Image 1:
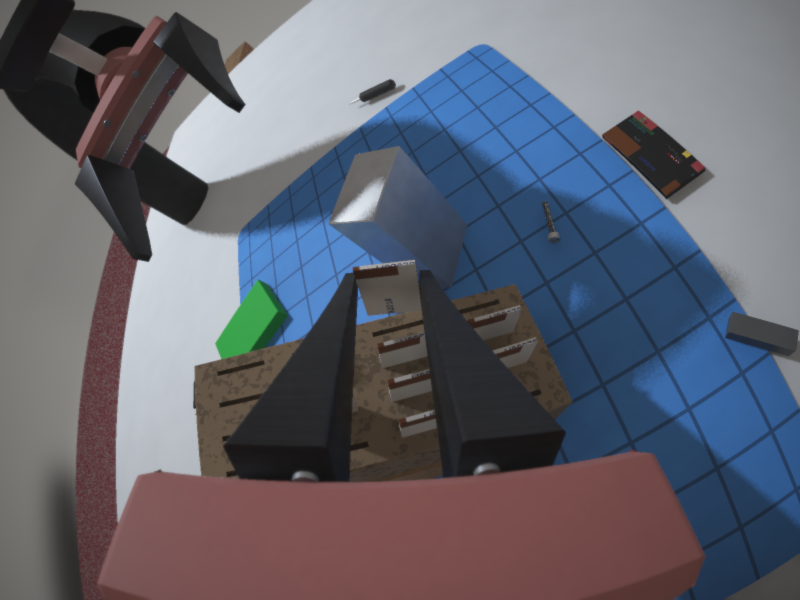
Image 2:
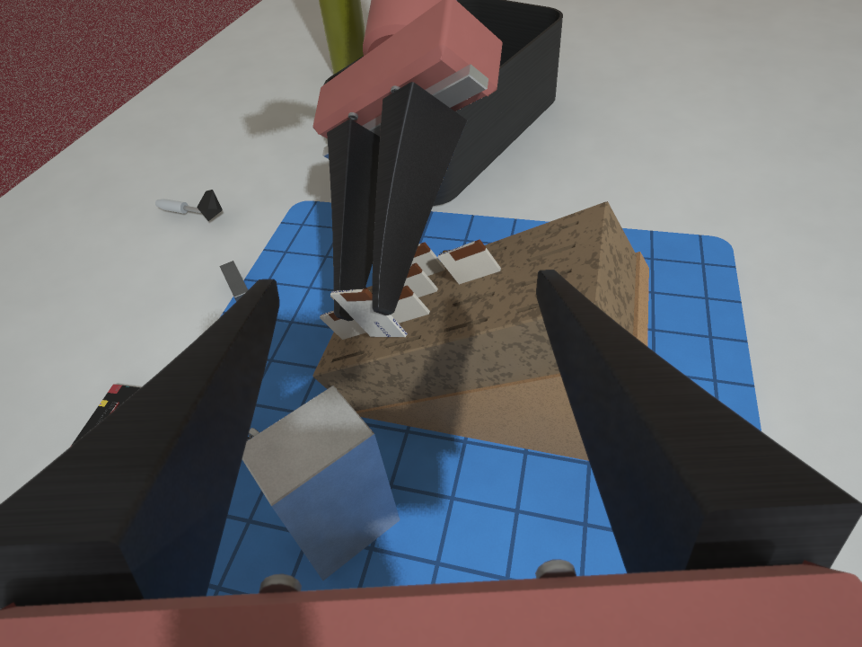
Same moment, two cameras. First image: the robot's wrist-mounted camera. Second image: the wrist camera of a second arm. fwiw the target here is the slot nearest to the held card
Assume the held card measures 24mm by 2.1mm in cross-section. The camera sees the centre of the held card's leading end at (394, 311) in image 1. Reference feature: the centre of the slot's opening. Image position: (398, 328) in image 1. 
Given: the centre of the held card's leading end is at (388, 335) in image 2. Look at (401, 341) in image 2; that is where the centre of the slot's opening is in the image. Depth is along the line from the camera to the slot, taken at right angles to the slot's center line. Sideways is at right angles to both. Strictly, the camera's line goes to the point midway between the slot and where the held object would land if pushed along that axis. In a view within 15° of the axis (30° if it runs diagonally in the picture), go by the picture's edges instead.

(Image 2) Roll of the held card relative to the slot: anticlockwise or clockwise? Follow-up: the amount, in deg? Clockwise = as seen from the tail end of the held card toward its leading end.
clockwise, 13°

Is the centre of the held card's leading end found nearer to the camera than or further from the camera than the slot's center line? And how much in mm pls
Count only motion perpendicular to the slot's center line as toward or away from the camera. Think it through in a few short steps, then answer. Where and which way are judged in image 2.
Image 2: leading end at (388, 335), slot at (401, 341)
Image 1: leading end at (394, 311), slot at (398, 328)
Let g be the gap along the axis, d the offset away from image 2's camera, and s the offset to the right in image 2
s ≈ -2.4 mm
In image 2 it looks 6.6 mm out along the axis: 0.86 g + 0.51 d = 6.6
In image 1 it looks -0.9 mm across the axis (right is positive): 0.85 d - 0.53 s = -0.9
Solving: g = 9.2 mm, d = -2.6 mm
Final answer: nearer, 2.6 mm

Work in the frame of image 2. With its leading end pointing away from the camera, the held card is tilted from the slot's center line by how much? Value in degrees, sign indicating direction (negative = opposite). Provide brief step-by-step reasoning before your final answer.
If it were straight, the held card would be seen about 61° from end-on
It's seen about 56° from end-on
Its tail end leans 61 - 56 = 5° nearer to the camera, so its leading end points further from the camera
Final answer: +5

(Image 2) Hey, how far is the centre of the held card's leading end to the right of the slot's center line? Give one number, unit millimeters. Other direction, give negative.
-2.4
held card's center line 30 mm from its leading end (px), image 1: (384, 268)
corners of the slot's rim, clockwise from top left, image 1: (371, 332), (423, 319), (424, 323), (373, 337)
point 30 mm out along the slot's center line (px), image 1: (394, 290)
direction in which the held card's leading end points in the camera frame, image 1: [0.11, 0.55, 0.83]
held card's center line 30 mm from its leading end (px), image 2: (350, 294)
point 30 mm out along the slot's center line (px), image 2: (363, 301)
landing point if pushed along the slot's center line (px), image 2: (400, 347)
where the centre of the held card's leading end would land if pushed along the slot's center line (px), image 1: (395, 322)

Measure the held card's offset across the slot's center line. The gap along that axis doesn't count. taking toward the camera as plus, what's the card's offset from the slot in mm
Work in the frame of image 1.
-3.4 mm

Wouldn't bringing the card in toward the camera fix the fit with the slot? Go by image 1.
Yes

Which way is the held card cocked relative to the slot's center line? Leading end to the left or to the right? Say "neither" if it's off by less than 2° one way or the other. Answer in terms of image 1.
right

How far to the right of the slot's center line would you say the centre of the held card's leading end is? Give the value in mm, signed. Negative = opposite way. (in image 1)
-0.9
